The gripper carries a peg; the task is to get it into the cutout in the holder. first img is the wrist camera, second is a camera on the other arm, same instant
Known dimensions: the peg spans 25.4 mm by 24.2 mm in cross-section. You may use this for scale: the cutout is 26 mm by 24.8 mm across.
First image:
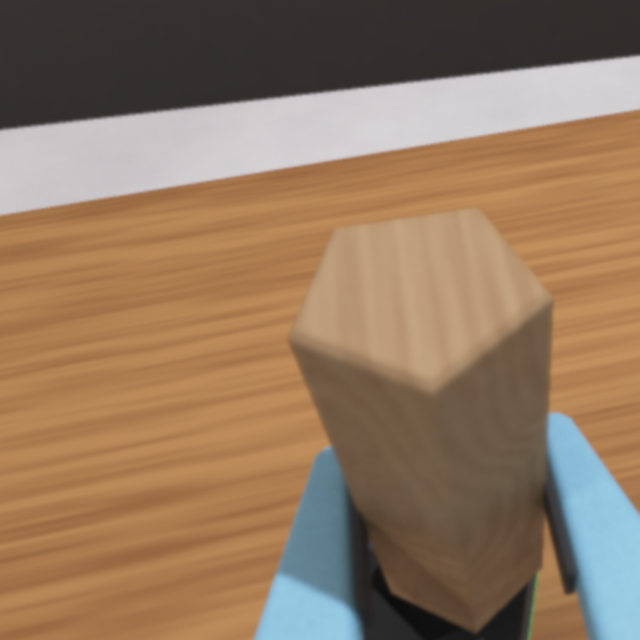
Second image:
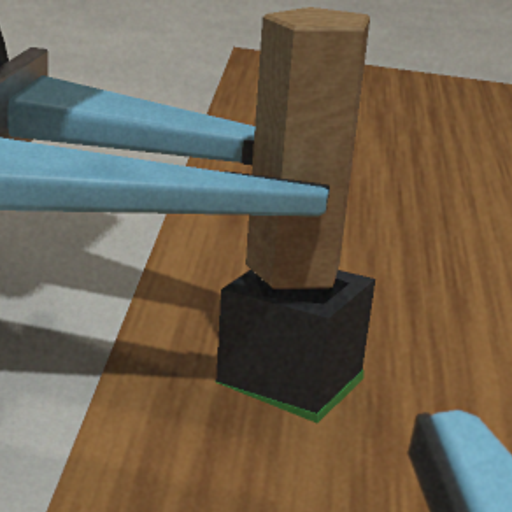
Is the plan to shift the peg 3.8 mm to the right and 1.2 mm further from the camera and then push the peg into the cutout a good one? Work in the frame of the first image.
Not yet. That move goes the wrong way. Turn the peg 18° clockwise, as seen from its back end. Move the peg 3.8 mm to the left and 1.2 mm further from the camera. Then slide it straight in.
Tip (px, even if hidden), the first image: (464,559)
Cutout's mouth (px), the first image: (443,569)
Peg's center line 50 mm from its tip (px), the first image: (430,365)
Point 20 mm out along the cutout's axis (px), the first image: (430,514)
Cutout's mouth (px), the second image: (299,283)
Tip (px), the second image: (295,272)
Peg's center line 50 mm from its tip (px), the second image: (314,72)
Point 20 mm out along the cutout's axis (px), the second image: (306,211)
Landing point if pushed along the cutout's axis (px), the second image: (293,289)
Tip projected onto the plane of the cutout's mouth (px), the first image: (466,571)
